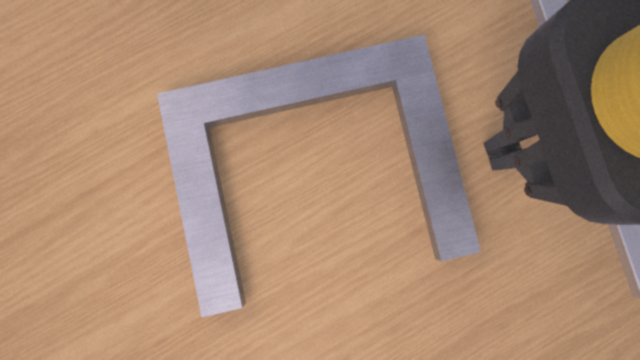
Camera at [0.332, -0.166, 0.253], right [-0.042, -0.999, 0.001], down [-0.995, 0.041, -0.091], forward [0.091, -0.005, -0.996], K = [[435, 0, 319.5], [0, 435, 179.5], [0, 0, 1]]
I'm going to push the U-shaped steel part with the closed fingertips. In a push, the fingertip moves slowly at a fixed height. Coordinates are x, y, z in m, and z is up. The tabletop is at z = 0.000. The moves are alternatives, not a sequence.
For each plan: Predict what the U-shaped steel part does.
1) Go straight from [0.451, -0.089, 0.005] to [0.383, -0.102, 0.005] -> It slides, and turns counterclockwise by about 15° (seen from above).
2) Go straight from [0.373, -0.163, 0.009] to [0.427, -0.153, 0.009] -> It slides along with almost no turn.
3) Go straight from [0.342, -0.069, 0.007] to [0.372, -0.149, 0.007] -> It slides along with almost no turn.
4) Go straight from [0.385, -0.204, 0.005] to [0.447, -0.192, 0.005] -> It slides, and turns counterclockwise by about 20° (seen from above).
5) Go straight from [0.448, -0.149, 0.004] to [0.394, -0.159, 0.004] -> It slides along with almost no turn.
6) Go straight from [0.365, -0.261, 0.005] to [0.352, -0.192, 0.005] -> It slides, and turns clockwise by about 10° (seen from above).
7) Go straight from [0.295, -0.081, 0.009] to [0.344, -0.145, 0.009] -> It slides, and turns counterclockwise by about 5° (seen from above).
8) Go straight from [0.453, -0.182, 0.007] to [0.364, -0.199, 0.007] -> It slides, and turns clockwise by about 30° (seen from above).
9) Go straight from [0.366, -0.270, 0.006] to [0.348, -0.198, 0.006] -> It slides, and turns clockwise by about 10° (seen from above).
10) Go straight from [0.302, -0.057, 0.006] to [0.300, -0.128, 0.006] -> It slides, and turns counterclockwise by about 15° (seen from above).
